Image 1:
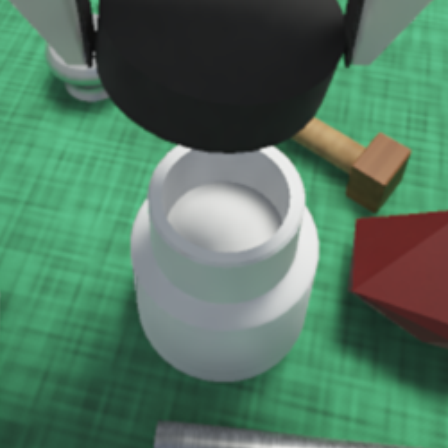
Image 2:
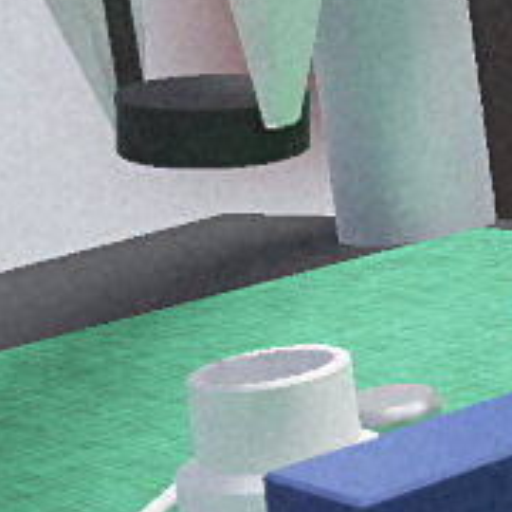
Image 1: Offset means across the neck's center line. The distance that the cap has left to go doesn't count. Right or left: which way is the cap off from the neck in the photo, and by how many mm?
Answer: Left, 3.3 mm
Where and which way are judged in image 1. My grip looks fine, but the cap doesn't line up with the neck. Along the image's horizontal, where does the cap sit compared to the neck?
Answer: To the left of it.
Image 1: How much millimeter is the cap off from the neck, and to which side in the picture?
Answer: 3.3 mm to the left
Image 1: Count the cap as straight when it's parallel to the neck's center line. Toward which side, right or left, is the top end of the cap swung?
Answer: right
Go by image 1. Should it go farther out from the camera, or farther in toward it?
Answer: Farther out from the camera, 3.8 mm.
